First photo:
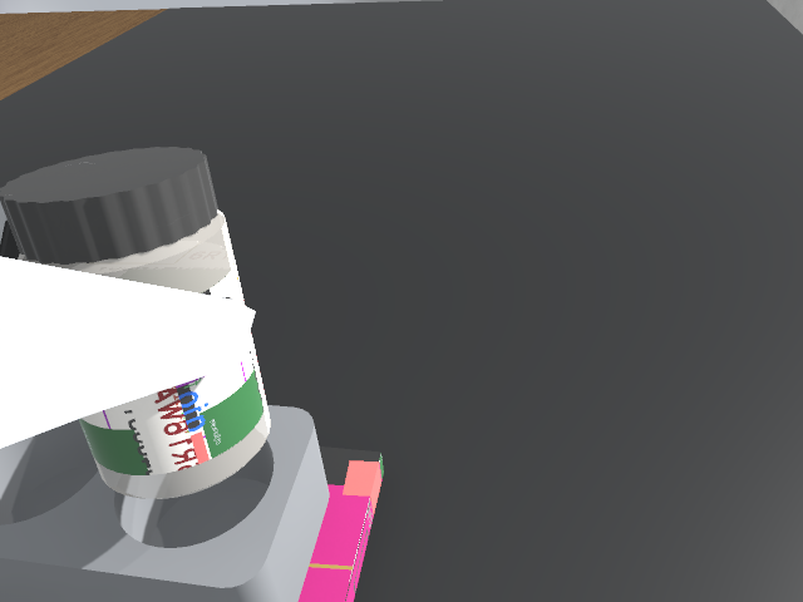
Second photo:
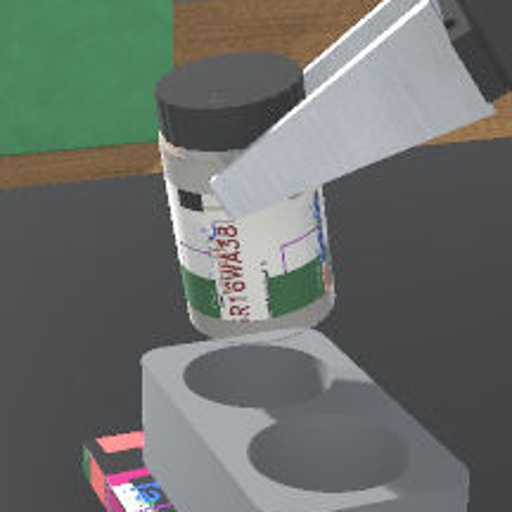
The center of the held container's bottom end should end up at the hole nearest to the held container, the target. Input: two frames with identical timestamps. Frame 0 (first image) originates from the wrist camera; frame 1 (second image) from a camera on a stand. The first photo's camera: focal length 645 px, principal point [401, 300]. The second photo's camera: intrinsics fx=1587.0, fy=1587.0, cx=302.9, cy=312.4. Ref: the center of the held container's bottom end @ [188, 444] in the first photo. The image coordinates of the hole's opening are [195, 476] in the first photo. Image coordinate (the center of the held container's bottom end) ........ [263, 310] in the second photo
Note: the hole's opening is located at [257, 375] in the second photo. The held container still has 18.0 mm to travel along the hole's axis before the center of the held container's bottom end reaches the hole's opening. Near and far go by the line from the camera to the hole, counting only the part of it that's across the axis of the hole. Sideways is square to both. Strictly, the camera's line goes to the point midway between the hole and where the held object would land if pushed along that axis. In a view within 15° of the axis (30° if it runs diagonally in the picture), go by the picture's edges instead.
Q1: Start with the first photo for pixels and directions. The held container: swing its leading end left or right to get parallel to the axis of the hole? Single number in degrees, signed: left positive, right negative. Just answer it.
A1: -4
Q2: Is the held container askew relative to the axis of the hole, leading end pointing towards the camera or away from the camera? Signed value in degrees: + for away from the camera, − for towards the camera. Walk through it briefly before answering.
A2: If it were straight, the held container would be seen about 45° from end-on
It's seen about 55° from end-on
Its tail end leans 55 - 45 = 10° away from the camera, so its leading end points towards the camera
Final answer: -10
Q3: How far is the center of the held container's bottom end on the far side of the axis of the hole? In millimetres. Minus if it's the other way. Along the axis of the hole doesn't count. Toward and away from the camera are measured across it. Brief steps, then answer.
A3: The first photo: leading end at [188, 444], hole at [195, 476]
The second photo: leading end at [263, 310], hole at [257, 375]
Let g be the gap along the axis, d the offset away from the first photo's camera, and s the offset to the right in the first photo
s ≈ 1.5 mm
In the first photo it looks 8.1 mm out along the axis: 0.68 g + 0.74 d = 8.1
In the second photo it looks 18.6 mm out along the axis: 0.91 g - 0.38 d + 0.2 s = 18.6
Solving: g = 17.8 mm, d = -5.4 mm
Final answer: -5.4
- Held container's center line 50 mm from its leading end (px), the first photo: [134, 264]
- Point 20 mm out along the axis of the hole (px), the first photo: [175, 428]
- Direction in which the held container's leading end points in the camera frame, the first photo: [0.09, 0.89, 0.45]
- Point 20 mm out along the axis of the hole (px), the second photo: [258, 311]
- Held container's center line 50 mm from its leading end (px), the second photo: [239, 151]
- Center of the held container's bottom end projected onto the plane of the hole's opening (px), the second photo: [262, 367]
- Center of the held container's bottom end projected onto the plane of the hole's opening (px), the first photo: [206, 488]
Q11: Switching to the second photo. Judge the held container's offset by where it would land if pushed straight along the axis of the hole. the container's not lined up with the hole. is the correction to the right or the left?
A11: to the left
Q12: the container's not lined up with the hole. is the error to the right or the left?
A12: to the right
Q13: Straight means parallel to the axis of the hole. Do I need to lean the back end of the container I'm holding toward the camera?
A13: No.
